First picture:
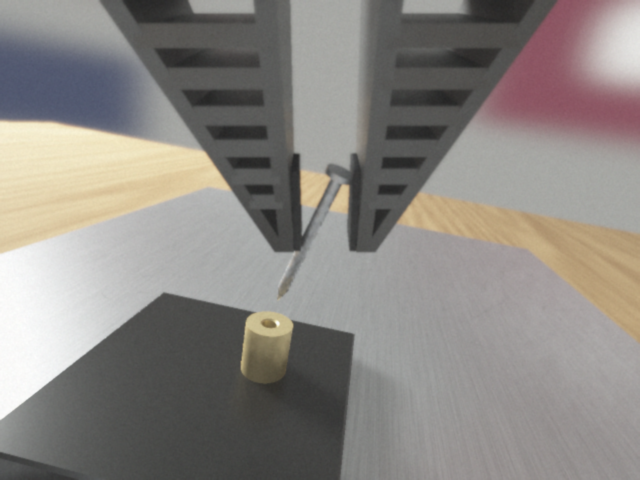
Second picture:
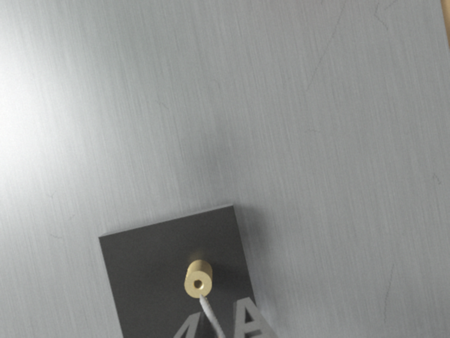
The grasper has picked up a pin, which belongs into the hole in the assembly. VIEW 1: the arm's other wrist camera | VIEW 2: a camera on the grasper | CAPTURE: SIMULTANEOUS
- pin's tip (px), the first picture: (277, 300)
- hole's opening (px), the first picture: (269, 323)
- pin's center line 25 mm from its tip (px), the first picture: (331, 192)
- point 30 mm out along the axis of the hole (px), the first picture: (290, 174)
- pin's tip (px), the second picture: (200, 294)
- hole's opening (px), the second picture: (198, 284)
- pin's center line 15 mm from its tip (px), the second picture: (215, 326)
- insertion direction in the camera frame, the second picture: [-0.03, -0.02, 1.00]
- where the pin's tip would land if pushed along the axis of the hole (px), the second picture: (201, 285)
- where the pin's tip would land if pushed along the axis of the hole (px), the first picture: (273, 326)

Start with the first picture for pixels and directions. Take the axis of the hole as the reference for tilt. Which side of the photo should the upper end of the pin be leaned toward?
The left.

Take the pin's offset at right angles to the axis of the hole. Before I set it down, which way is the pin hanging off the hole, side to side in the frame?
Right

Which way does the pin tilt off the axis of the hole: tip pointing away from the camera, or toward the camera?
away

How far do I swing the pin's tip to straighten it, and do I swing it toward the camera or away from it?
15°, toward the camera

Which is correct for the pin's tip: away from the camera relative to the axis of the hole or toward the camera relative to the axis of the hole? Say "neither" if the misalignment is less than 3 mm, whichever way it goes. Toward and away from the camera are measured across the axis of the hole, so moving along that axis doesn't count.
neither
